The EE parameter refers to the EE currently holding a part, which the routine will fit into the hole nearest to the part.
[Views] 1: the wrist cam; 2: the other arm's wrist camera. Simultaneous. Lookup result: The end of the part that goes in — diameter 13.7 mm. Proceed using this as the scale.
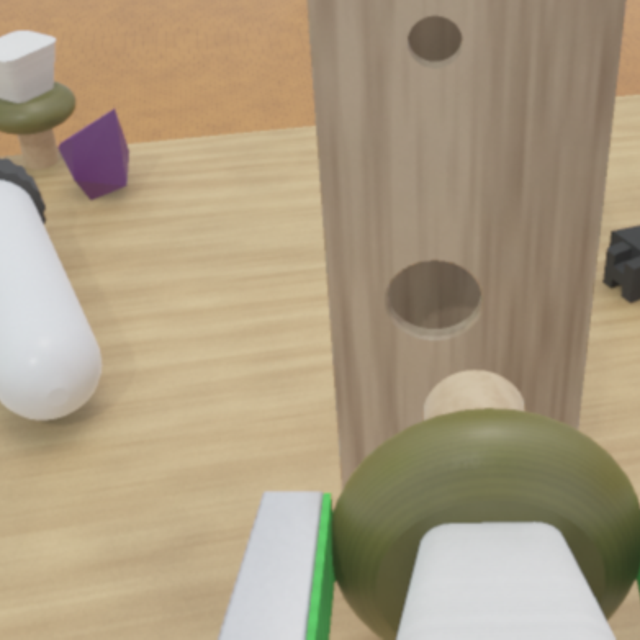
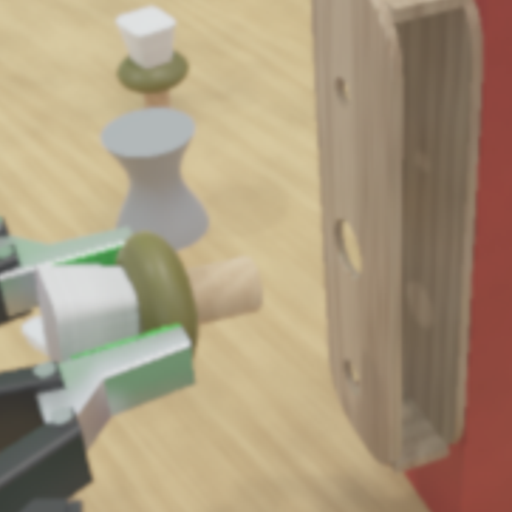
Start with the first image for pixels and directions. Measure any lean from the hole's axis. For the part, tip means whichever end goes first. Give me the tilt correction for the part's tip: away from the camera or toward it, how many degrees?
Toward the camera, 5.5°

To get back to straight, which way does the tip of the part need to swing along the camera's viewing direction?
Toward the camera

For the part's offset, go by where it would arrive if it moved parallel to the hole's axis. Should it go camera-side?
No.

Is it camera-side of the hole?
Yes.

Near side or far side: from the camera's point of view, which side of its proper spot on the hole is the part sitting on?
Near side

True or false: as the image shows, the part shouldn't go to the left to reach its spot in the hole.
False

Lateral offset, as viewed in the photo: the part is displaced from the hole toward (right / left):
Right

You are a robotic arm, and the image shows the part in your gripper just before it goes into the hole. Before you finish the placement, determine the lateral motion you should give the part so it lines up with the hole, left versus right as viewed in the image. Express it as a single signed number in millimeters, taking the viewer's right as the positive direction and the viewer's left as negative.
-5.3 mm
